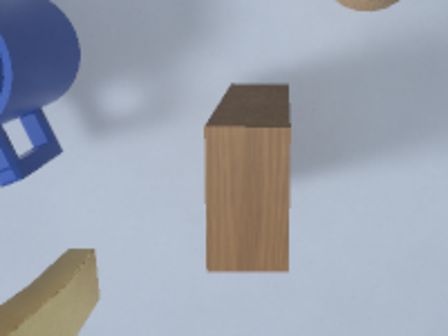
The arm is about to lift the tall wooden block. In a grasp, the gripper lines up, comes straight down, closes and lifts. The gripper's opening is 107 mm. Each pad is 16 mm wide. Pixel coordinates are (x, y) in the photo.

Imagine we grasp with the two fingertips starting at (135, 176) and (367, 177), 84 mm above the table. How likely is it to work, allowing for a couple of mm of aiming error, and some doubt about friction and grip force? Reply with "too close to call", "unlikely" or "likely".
likely
